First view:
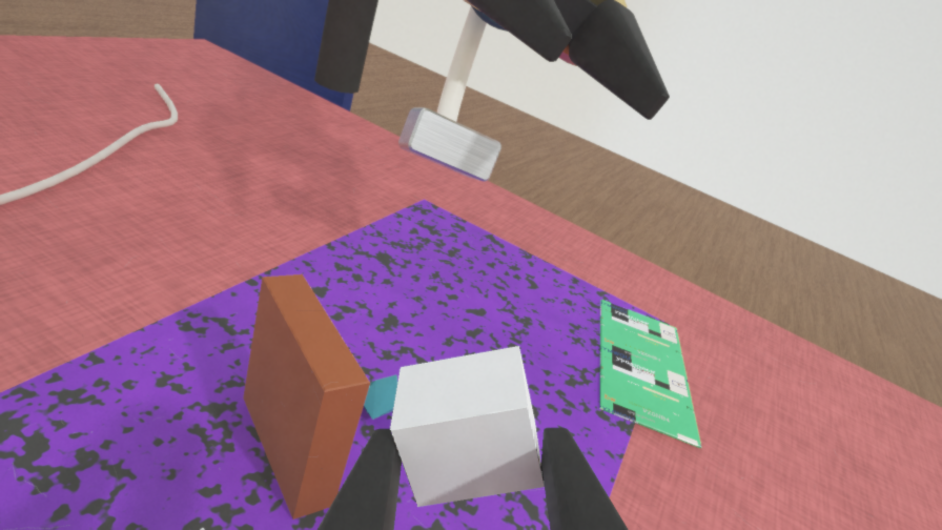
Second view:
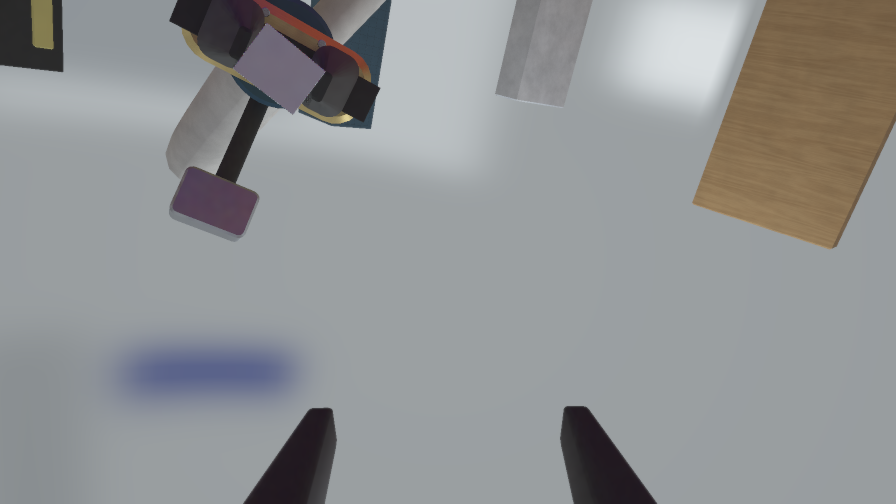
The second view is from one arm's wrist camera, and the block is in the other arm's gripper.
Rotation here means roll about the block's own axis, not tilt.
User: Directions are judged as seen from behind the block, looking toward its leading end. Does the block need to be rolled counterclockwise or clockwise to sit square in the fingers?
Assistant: clockwise
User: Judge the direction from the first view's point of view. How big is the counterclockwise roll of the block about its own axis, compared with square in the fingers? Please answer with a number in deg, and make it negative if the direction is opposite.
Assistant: 12
